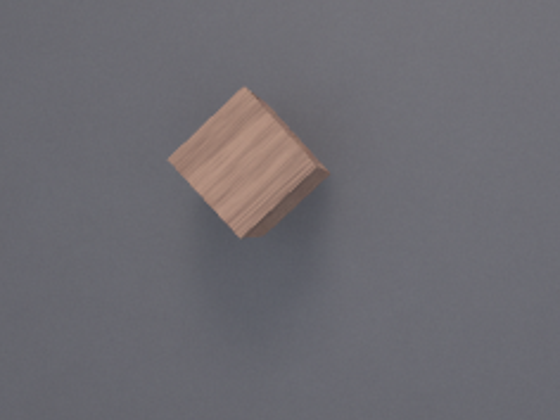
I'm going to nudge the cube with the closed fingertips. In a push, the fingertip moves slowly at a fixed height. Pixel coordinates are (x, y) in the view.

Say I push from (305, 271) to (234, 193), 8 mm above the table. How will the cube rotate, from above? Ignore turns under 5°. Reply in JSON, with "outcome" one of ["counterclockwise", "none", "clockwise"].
{"outcome": "clockwise"}
